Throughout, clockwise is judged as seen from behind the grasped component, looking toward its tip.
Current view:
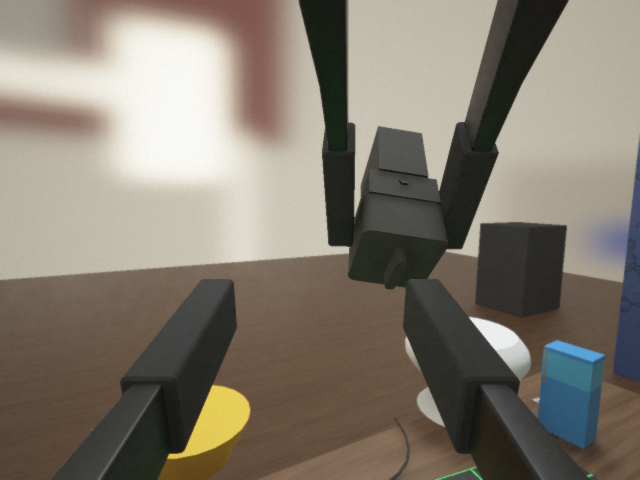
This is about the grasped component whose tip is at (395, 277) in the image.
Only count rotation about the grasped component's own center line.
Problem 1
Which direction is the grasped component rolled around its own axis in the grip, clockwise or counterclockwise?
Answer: counterclockwise
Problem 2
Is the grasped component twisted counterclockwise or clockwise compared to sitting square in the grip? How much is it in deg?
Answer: 11 degrees counterclockwise
